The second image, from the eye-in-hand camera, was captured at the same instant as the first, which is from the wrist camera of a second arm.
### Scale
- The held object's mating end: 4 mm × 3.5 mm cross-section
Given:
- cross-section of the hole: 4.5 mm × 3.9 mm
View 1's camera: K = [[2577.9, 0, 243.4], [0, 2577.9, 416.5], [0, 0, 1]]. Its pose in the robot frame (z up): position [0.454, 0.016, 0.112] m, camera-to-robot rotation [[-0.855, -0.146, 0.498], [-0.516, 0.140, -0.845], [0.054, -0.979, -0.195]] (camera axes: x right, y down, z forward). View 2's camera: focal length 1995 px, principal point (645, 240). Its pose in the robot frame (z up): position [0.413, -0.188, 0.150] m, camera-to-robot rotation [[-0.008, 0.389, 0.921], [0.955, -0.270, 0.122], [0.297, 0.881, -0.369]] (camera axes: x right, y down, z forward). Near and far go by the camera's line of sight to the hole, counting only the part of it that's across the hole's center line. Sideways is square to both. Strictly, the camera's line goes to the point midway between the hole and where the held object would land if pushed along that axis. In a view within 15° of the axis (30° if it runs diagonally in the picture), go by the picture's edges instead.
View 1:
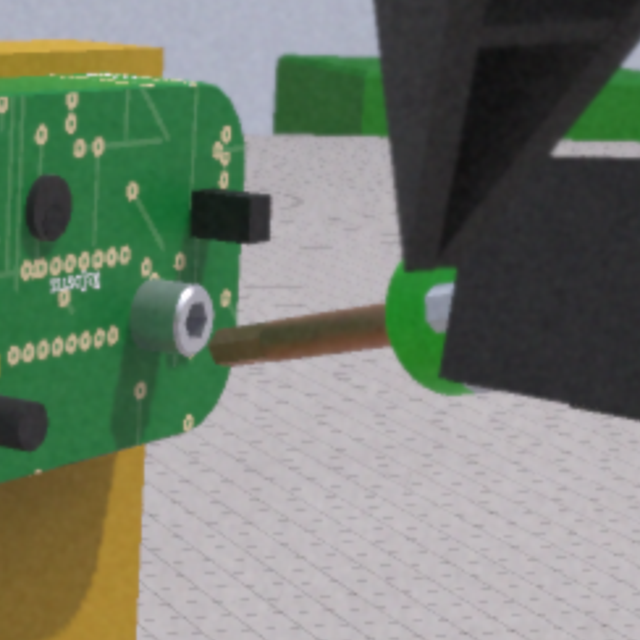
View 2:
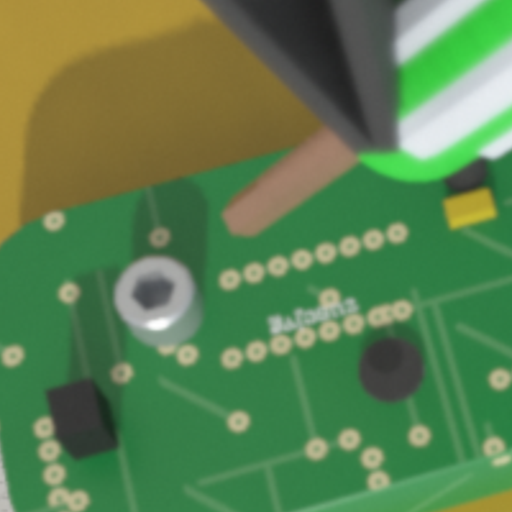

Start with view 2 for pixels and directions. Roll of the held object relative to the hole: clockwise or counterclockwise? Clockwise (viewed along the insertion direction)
Clockwise
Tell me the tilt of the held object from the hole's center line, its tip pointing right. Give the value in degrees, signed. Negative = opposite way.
-22
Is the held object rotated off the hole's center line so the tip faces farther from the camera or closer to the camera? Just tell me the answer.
Farther
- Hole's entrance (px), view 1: (196, 321)
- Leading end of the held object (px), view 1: (223, 348)
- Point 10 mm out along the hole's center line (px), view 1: (278, 333)
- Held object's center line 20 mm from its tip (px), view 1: (334, 332)
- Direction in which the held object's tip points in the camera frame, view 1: [-0.52, 0.05, 0.85]
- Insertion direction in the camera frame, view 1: [-0.85, -0.15, 0.50]
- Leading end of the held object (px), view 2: (242, 217)
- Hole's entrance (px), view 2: (153, 290)
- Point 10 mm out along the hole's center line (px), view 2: (129, 250)
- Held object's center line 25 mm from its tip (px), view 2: (343, 142)
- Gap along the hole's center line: 10.0 mm
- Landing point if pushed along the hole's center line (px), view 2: (260, 258)
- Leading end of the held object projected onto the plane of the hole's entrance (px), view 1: (139, 335)
